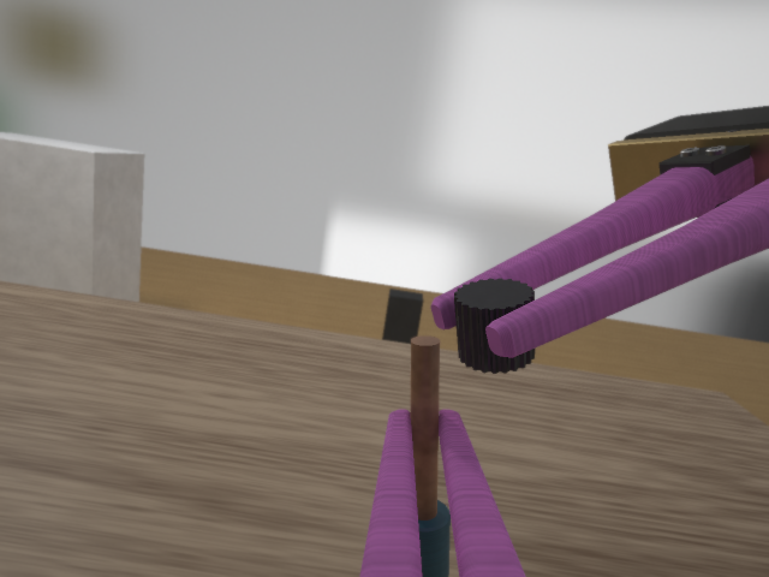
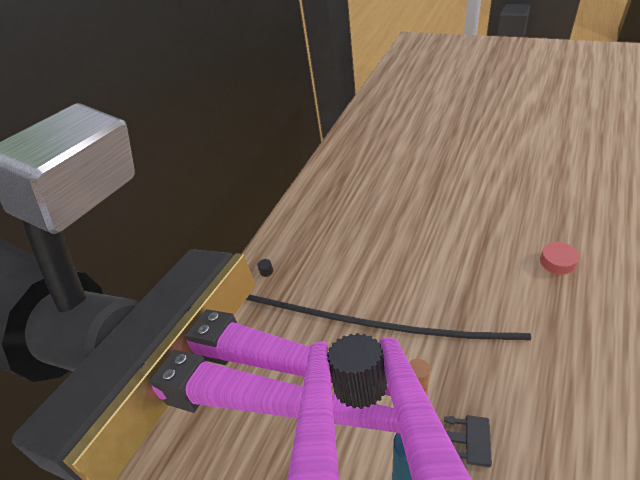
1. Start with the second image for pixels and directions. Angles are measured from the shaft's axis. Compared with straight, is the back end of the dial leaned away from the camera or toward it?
Away from the camera

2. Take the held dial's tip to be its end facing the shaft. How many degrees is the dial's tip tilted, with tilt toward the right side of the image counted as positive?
6°

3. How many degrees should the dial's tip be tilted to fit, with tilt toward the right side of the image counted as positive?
-6°

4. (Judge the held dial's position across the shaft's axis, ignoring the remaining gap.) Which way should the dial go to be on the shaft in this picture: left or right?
right

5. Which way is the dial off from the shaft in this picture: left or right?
left

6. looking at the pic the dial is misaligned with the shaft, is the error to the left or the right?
to the left

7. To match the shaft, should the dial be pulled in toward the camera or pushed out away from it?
Pushed out

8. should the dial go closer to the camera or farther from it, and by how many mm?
farther from the camera, 10.1 mm

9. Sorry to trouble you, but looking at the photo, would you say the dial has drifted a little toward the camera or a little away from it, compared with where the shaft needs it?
toward
